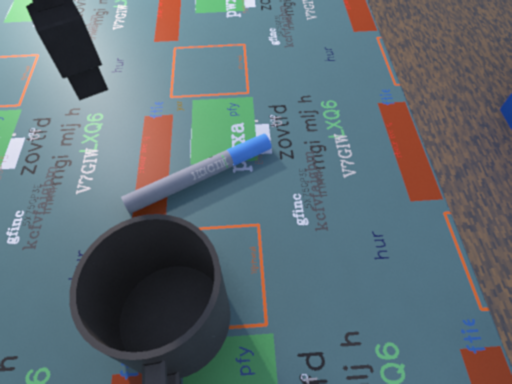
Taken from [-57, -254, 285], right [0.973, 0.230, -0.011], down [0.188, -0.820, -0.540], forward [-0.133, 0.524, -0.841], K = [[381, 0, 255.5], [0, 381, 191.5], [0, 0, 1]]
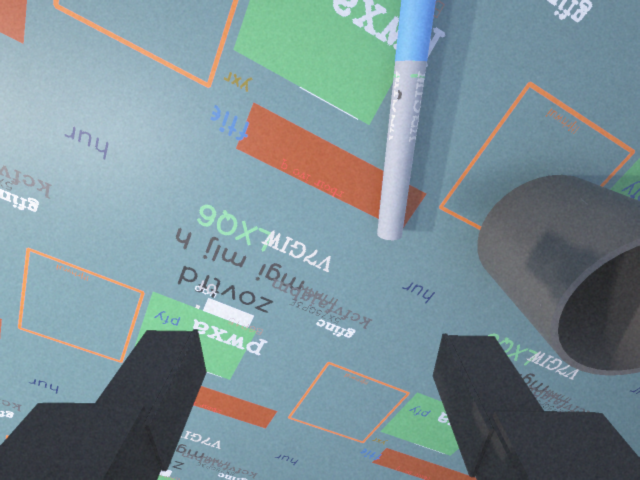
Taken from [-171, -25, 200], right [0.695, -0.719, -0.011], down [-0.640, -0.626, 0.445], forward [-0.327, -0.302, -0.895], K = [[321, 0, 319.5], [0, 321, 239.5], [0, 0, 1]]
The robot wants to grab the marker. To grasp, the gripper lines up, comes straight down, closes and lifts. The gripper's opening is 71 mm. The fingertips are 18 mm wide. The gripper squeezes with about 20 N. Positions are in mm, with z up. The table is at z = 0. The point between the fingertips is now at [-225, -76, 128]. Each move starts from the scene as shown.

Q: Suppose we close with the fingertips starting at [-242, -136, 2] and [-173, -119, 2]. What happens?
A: A finger catches its edge, and pushes it aside.

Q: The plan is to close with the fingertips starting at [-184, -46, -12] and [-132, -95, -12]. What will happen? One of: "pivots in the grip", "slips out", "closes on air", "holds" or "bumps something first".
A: bumps something first

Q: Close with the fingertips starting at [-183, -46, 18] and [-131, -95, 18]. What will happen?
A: The fingers miss it, and close on air.
